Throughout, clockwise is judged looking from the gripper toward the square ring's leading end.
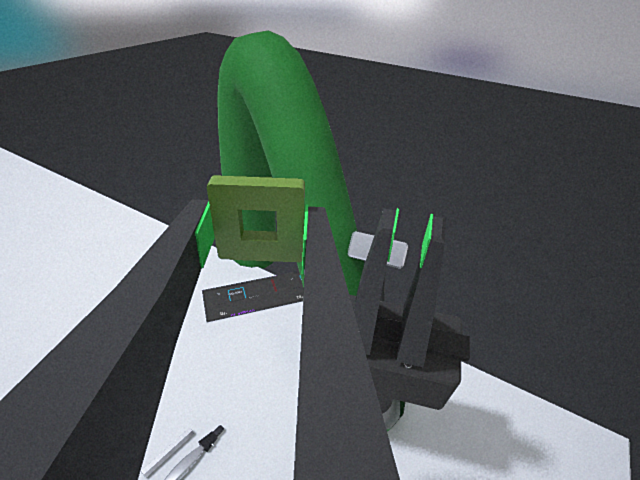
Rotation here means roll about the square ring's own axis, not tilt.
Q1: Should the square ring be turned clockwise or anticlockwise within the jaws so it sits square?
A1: clockwise

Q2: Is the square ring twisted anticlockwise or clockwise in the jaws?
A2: anticlockwise

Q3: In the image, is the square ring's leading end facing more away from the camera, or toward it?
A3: away
